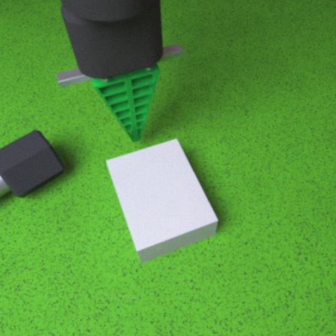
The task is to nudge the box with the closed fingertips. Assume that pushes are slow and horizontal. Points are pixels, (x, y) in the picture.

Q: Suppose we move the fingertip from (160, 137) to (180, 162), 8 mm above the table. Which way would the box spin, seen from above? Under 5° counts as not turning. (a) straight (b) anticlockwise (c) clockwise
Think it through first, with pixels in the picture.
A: In the picture, it goes mostly down.
The center of mass is at (159, 197).
The push's line passes right of the center of mass.
Pushing down, right of the center of mass, turns it clockwise.
Answer: c
